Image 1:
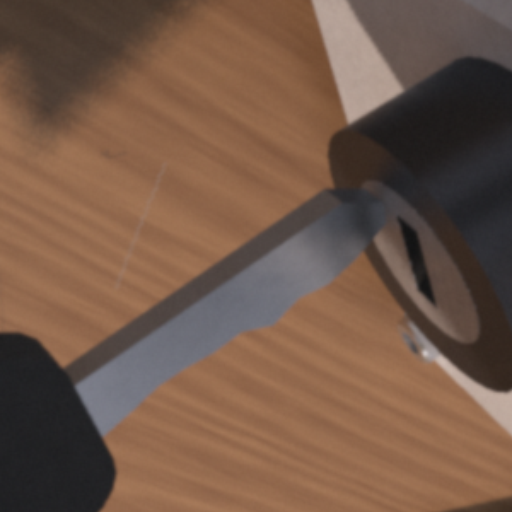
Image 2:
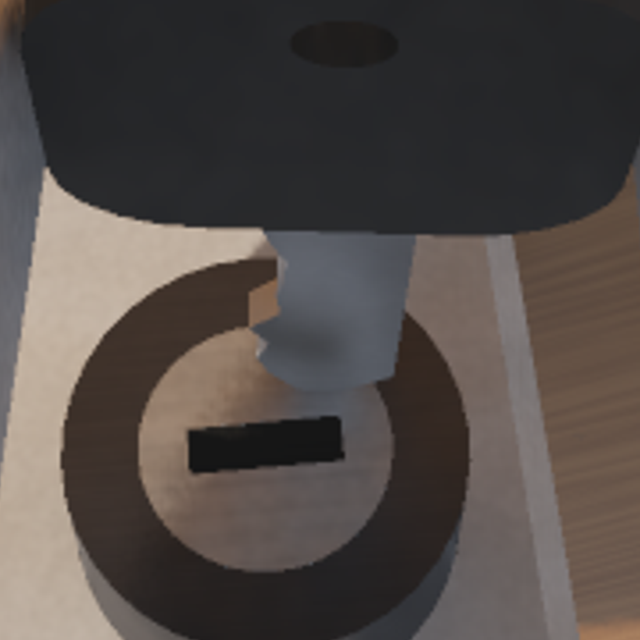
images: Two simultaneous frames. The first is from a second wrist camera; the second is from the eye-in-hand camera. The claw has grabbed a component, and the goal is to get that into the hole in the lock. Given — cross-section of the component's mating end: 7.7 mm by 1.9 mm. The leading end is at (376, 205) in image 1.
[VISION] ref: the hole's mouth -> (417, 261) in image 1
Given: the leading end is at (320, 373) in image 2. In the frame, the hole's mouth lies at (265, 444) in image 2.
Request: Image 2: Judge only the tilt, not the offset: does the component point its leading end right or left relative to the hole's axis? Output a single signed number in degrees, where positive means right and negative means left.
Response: -1

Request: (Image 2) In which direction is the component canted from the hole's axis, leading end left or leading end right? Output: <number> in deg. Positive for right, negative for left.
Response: -1
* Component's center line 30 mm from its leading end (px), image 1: (31, 440)
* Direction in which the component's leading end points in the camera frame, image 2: [-0.01, 0.49, 0.87]
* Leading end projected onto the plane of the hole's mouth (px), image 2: (320, 375)
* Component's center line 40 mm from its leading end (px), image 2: (341, 62)

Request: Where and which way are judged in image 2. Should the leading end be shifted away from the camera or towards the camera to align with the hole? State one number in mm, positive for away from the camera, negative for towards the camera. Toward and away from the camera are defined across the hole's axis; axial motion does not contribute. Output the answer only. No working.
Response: -3.9

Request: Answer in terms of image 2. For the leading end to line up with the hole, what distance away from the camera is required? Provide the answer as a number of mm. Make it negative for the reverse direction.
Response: -3.9

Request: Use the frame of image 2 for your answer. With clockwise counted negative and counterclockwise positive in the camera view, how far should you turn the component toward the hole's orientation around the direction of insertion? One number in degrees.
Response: +7°
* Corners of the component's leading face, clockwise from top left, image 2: (299, 355), (341, 357), (341, 391), (298, 390)
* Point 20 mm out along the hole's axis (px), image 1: (171, 404)
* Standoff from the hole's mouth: 0.3 mm

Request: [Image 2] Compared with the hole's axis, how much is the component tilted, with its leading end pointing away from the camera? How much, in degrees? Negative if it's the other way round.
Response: +6

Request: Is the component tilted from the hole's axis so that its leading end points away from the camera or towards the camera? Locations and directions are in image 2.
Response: Away
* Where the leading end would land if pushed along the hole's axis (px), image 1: (379, 203)
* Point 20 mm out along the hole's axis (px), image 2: (259, 286)

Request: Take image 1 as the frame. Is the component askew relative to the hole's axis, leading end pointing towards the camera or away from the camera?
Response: Away

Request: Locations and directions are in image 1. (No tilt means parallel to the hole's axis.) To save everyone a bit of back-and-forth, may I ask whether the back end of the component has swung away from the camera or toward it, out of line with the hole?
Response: Toward

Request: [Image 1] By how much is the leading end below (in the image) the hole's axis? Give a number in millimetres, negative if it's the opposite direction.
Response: -4.9

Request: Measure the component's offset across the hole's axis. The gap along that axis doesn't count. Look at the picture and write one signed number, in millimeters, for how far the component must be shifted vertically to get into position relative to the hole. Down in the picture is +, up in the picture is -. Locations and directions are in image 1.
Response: +4.9 mm
